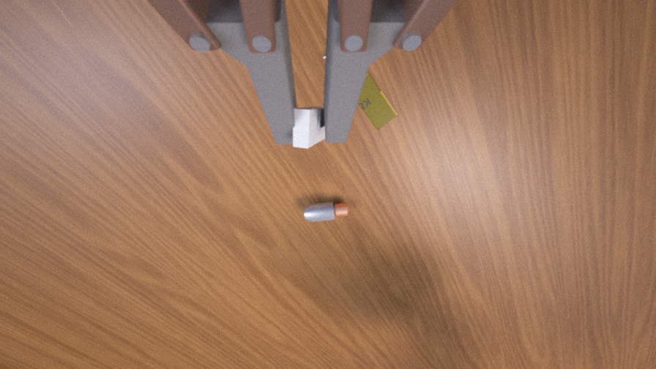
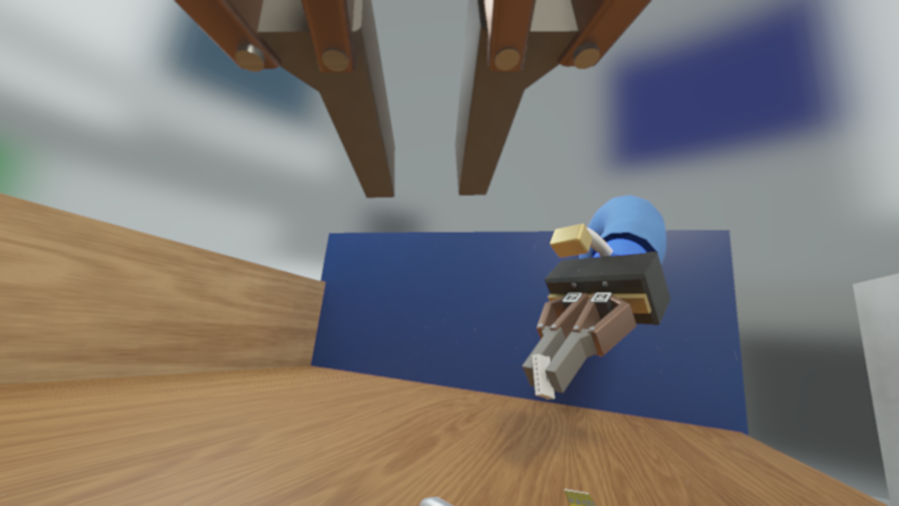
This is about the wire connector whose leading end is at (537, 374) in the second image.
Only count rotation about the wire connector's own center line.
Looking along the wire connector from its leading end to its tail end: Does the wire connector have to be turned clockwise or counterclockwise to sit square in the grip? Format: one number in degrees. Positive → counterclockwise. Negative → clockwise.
-17
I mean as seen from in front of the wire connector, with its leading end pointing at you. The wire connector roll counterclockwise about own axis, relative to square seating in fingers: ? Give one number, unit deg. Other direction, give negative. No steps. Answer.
17
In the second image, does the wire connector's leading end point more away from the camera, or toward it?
Toward
